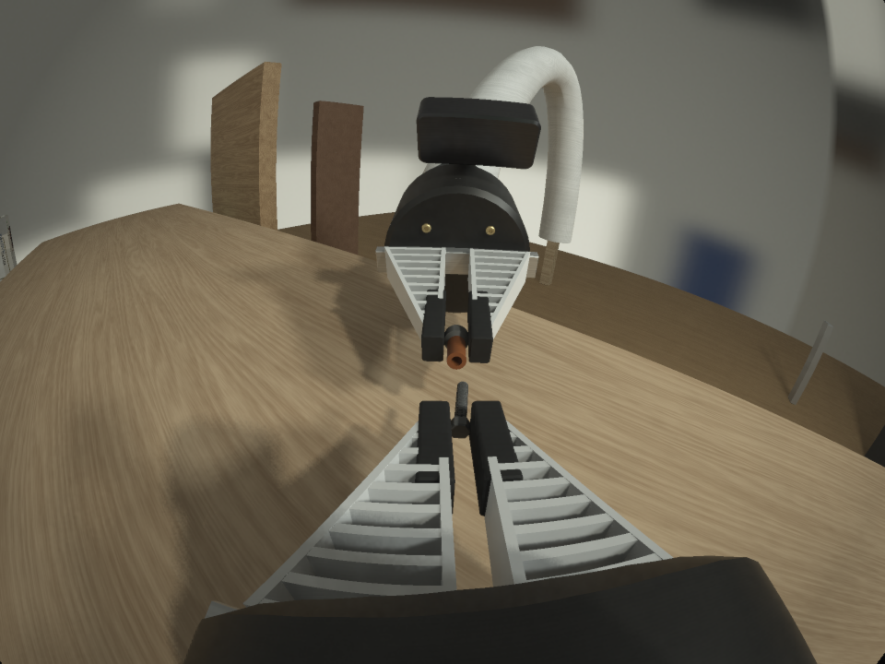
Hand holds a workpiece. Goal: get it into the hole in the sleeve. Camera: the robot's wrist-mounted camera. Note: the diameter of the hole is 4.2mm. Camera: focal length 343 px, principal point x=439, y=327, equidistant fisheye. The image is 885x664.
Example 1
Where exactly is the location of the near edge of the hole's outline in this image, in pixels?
x=456, y=356

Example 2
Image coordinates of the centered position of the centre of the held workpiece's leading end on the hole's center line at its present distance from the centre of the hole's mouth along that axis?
x=456, y=381

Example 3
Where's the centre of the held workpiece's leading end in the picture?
x=462, y=385

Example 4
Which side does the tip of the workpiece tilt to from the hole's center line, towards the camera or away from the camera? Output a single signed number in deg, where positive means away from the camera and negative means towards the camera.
-3.6

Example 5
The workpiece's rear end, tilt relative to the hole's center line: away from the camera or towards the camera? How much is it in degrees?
away, 3.6°

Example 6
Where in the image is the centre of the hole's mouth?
x=456, y=361

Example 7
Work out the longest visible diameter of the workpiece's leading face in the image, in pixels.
11 px

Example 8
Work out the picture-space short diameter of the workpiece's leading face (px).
9 px

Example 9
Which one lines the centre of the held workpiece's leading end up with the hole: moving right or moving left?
left

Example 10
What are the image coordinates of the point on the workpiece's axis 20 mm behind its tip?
x=459, y=426

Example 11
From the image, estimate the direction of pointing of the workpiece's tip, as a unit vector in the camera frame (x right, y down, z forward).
[0.10, -0.47, 0.88]

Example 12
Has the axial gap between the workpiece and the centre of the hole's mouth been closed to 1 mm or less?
no

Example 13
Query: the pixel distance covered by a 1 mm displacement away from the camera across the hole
2.3

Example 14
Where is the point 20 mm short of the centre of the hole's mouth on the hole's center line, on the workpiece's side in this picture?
x=456, y=391

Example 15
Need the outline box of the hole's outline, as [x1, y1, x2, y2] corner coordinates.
[451, 356, 462, 365]

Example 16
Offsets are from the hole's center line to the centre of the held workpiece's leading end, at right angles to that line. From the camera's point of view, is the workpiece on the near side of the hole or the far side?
The far side.

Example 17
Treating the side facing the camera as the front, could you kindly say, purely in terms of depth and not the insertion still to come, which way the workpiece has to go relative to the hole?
Toward the front

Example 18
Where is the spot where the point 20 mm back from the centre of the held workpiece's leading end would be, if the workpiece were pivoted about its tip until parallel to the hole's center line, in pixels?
x=464, y=423

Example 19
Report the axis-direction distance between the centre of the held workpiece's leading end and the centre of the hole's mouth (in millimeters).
14.0 mm

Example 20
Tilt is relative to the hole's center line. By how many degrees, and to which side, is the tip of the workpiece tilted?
3.6° to the right

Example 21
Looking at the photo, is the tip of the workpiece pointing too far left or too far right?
It's pointing too far right.
